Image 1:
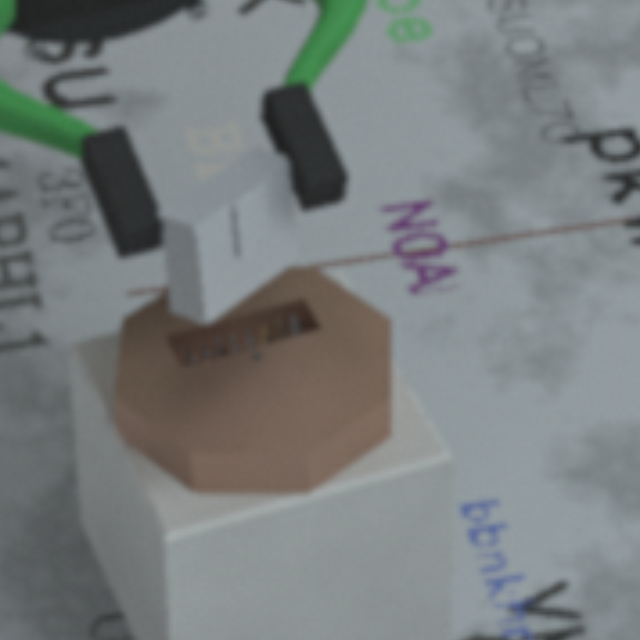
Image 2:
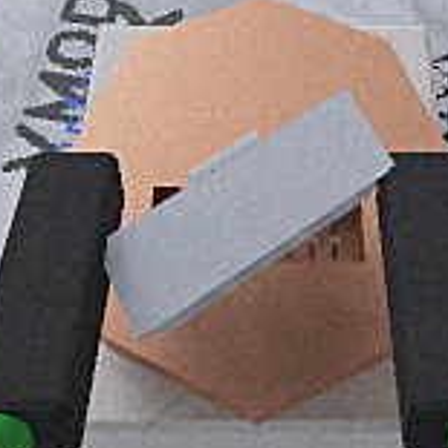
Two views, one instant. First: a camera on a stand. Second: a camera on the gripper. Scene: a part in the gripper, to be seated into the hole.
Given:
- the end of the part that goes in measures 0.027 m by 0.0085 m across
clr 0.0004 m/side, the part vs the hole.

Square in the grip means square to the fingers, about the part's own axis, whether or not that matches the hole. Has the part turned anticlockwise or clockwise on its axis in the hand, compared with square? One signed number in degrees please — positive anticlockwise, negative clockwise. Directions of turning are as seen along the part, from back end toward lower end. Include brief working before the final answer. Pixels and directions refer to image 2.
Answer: Across its lower end, its midline runs from [153, 294] to [349, 165]
Square in the fingers, that would run from [141, 227] to [368, 227]
So it's rolled about 31° anticlockwise
So: +31
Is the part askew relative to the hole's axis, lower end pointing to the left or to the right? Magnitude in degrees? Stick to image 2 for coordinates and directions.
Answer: 1 degree right
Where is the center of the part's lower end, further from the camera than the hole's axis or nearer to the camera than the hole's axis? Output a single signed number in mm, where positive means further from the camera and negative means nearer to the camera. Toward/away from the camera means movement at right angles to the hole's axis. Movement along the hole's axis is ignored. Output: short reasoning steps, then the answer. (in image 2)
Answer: Image 2: lower end at [254, 227], hole at [256, 224]
Image 1: lower end at [235, 286], hole at [243, 332]
Let g be the gap along the axis, d the offset away from image 2's camera, and s the offset to the right in image 2
s ≈ -0.2 mm
In image 2 it looks -0.4 mm out along the axis: 0.29 g + 0.96 d = -0.4
In image 1 it looks 8.5 mm out along the axis: 0.74 g - 0.62 d - 0.26 s = 8.5
Solving: g = 8.8 mm, d = -3.1 mm
So: -3.1
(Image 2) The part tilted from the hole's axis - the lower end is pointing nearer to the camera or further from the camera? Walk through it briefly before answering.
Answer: Lower end at [254, 227]
20 mm back along its center line: [249, 206]
If it were straight, that would be at [251, 166]
The difference has a component of 38.6 px nearer to the camera
At about 10.33 px/mm, that's 38.6 / 10.33 = 3.7 mm
Its back end leans asin(3.7 / 20) = 11° that way, so its lower end points further from the camera
So: Further
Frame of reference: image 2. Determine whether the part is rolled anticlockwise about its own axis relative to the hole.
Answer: Yes
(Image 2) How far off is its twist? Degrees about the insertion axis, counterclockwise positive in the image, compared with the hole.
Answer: +31
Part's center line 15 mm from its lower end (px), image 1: [228, 215]
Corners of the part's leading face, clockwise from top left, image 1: [171, 313], [264, 247], [299, 259], [206, 326]
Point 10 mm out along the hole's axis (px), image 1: [241, 291]
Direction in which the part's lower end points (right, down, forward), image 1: [0.08, 0.90, 0.42]
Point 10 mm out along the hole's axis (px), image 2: [255, 198]
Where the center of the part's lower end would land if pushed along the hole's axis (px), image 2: [256, 249]
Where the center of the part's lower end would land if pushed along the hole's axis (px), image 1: [237, 322]
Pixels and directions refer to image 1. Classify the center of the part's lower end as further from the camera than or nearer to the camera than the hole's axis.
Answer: Further
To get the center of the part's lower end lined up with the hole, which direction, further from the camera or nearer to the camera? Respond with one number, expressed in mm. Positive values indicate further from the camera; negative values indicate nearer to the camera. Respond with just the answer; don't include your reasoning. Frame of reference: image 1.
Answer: -2.9
